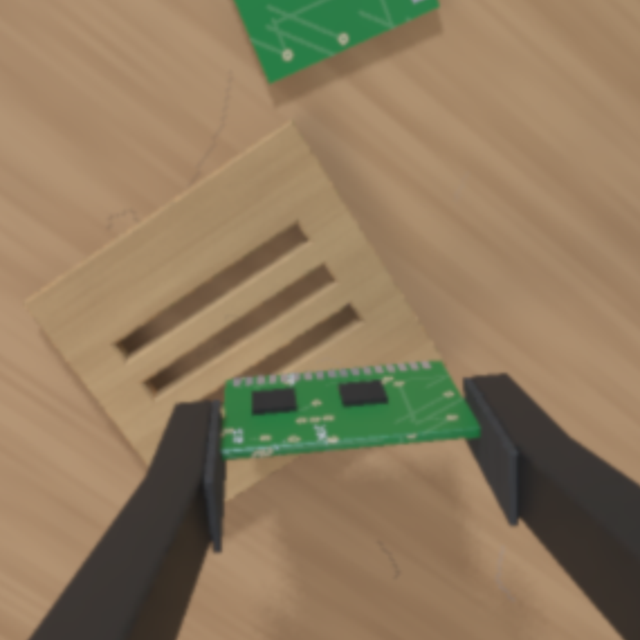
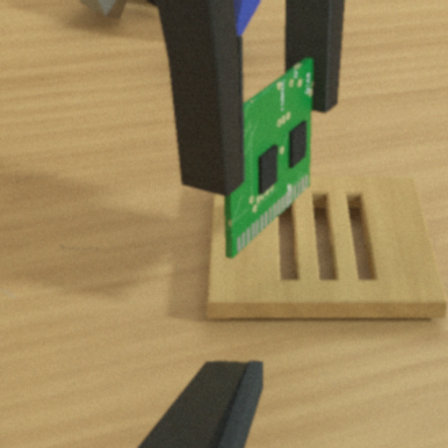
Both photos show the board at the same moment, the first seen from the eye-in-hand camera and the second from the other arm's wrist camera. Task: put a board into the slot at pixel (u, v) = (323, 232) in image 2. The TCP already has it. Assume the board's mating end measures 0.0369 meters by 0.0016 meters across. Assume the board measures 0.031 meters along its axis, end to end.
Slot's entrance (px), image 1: (238, 333)
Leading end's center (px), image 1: (333, 373)
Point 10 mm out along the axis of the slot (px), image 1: (238, 349)
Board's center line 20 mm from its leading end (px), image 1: (343, 416)
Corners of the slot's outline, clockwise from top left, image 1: (142, 383), (324, 264), (336, 282), (155, 399)
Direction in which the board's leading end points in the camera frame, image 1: [-0.03, -0.33, 0.94]
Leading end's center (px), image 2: (270, 220)
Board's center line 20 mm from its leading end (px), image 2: (270, 136)
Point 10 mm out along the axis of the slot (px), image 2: (324, 195)
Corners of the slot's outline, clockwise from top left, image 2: (311, 192), (326, 192), (336, 278), (319, 278)
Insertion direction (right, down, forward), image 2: [-0.06, 0.79, 0.60]
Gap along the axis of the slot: 9.9 mm
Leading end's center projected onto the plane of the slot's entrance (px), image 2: (270, 257)
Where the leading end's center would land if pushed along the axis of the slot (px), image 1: (328, 356)

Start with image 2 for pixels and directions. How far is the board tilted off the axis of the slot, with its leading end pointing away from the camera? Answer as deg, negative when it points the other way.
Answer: -0.9

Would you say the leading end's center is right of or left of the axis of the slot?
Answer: Left

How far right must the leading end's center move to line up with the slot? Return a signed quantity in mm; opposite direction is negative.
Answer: 12.2

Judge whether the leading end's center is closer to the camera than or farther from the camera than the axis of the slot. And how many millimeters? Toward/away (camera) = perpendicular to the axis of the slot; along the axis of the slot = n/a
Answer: 11.7 mm closer

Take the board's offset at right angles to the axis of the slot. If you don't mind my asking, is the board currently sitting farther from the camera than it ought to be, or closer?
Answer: closer

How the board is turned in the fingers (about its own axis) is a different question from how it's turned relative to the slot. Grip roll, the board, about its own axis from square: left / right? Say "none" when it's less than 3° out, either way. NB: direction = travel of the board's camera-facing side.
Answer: none

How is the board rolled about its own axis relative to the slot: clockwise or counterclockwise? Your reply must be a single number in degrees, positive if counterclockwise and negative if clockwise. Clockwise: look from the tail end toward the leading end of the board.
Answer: -28.3

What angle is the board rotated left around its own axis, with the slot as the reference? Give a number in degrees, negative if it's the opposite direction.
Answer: 28.3
